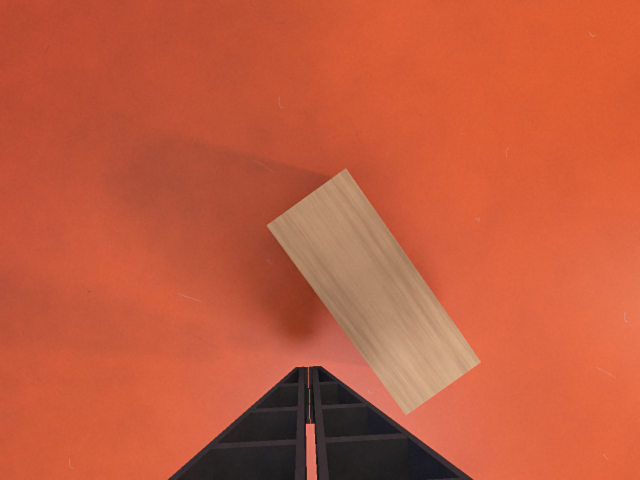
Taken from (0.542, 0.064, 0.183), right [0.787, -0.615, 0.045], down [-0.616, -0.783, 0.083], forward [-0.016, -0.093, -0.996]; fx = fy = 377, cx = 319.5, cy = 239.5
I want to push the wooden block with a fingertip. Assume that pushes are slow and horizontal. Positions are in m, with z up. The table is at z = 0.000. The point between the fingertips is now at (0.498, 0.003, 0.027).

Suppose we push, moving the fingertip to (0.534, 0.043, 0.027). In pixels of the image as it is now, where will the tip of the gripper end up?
(318, 262)

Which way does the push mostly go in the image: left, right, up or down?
up

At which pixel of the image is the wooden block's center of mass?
(367, 284)

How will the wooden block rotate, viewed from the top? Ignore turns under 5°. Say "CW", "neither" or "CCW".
CW

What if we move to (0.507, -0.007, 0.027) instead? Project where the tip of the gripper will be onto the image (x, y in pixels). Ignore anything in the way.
(339, 389)

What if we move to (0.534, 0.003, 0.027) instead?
(375, 333)

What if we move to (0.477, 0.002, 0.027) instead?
(272, 416)

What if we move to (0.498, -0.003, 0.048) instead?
(319, 422)
